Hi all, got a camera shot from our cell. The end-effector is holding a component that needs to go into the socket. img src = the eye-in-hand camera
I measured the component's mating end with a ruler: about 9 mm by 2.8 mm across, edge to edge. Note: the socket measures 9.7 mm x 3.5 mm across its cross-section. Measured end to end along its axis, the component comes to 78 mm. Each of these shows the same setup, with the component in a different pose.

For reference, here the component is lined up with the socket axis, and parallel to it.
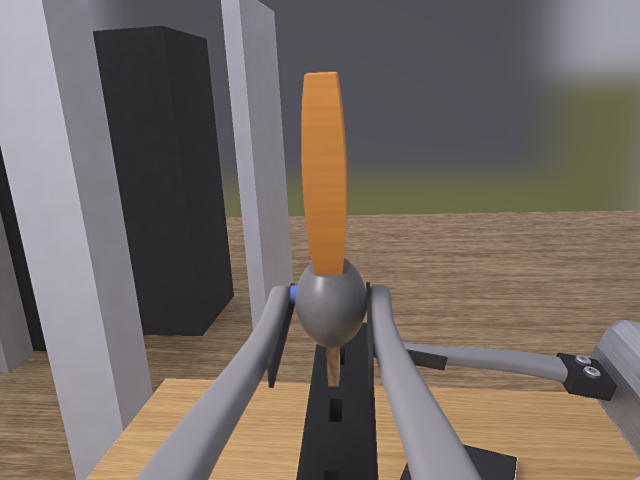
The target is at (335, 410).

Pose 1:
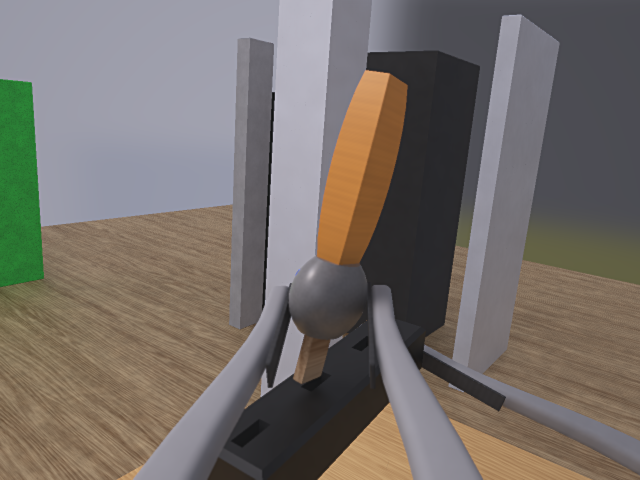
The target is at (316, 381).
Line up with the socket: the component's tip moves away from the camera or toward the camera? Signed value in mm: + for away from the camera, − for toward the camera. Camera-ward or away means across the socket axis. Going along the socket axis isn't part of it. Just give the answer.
+3.6

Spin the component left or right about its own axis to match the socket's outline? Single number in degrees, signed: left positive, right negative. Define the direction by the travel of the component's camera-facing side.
-1

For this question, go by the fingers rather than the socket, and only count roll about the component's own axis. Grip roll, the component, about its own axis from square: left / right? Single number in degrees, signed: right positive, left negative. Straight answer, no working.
-30

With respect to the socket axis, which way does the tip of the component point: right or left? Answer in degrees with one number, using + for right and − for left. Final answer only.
-12

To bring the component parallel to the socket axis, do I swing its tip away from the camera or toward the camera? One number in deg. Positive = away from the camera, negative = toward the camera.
+8

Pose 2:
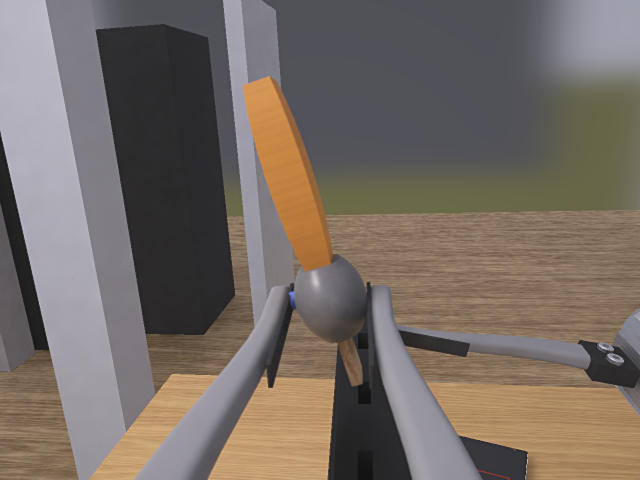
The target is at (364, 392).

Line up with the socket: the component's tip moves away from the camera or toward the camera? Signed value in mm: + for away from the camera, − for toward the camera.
+3.5

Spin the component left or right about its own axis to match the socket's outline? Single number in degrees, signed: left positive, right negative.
+1

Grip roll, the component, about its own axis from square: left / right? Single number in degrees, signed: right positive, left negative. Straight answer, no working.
0

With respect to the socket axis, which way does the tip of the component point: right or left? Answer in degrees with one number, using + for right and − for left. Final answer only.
+16

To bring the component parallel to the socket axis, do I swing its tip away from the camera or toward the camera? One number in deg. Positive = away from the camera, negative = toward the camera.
+8

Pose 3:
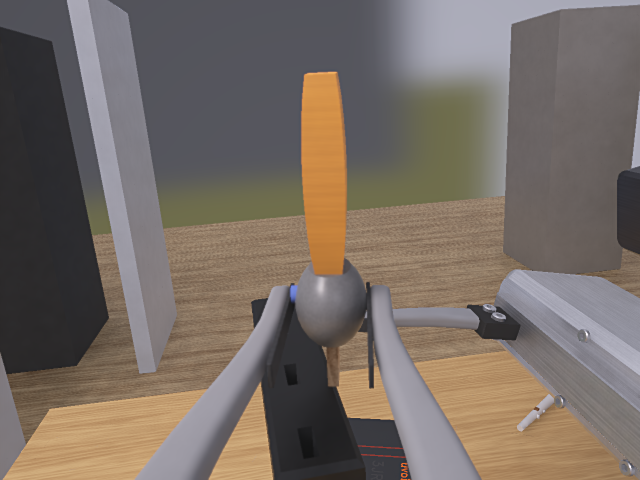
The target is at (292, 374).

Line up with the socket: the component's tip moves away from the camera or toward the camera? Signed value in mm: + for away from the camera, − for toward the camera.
+2.6

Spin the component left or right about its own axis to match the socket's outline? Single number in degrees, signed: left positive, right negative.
-15

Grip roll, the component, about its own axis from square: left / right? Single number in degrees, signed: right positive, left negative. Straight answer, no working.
0

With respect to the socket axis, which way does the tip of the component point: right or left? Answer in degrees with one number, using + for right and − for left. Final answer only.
0

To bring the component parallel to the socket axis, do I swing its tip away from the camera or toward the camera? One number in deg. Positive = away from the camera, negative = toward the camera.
0

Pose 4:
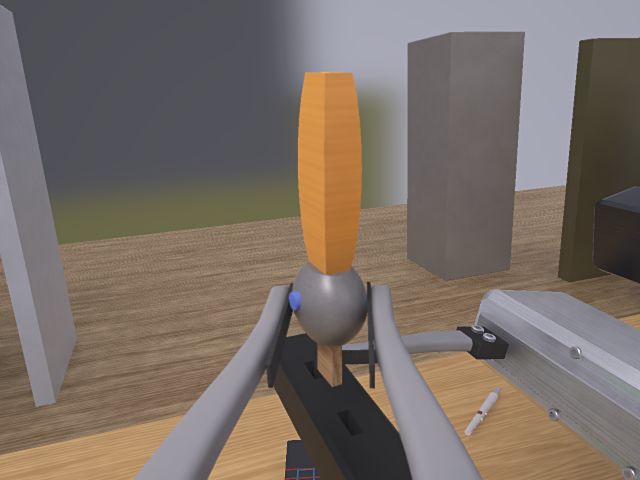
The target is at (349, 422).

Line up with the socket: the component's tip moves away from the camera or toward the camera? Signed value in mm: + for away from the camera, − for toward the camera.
-5.5

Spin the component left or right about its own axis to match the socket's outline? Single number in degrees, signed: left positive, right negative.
+4

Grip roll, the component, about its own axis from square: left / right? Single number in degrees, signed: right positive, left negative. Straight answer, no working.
+30

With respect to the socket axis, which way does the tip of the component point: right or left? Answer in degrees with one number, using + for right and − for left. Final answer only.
0

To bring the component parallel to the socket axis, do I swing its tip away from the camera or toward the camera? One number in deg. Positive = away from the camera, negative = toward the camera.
0

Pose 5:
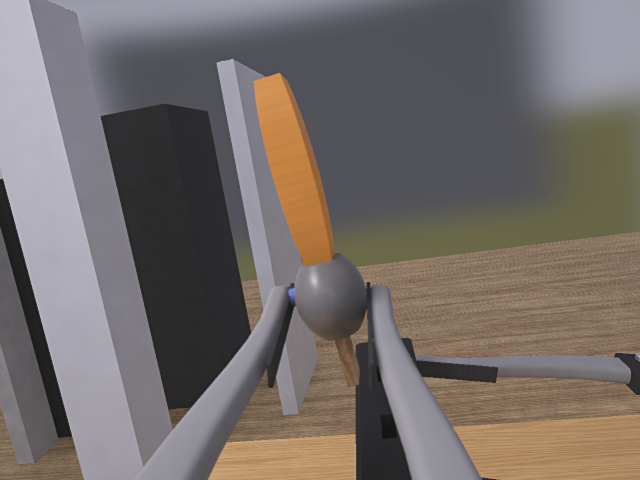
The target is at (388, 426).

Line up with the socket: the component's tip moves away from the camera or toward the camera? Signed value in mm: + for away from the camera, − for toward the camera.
-6.4

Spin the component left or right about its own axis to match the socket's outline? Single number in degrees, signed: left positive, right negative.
-1

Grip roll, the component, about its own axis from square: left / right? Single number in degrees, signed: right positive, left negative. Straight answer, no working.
-1

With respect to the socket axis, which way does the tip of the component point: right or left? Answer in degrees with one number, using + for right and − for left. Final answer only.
+7

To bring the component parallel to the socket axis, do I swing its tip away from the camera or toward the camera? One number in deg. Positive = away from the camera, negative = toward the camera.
+7

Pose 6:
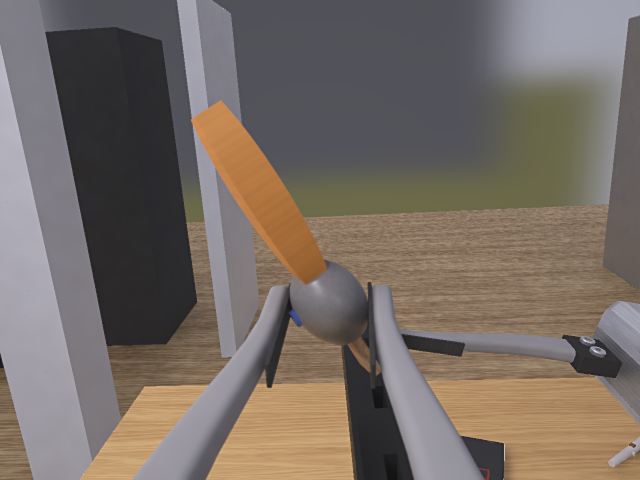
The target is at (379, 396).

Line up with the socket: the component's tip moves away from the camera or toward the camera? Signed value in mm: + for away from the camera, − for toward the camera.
+2.3

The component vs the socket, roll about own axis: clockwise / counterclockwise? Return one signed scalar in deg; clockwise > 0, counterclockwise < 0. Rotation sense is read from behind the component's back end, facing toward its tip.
-22

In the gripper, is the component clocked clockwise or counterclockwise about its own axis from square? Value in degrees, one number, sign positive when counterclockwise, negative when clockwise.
+28

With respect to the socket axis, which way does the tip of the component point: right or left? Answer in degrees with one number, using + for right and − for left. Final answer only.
+27

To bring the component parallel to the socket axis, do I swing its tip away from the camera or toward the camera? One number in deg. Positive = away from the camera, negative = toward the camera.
-4

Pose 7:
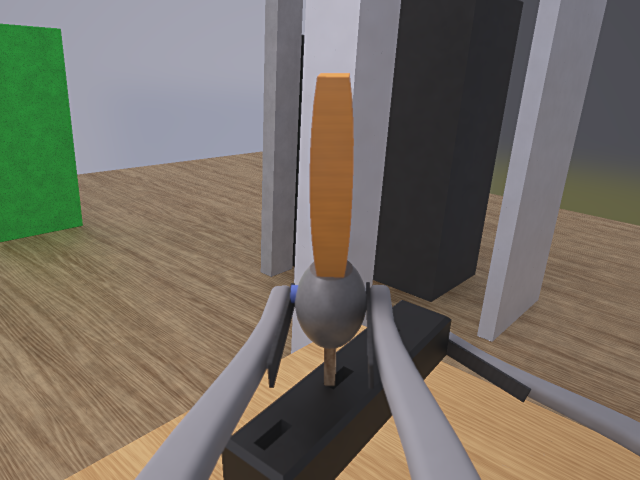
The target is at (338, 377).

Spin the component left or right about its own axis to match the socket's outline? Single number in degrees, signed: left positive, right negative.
+33

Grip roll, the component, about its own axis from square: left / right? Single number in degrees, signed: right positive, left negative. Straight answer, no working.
0

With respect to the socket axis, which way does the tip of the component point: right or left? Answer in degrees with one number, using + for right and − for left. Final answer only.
+1

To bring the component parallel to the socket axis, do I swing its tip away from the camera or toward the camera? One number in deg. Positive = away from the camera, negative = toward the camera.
+1
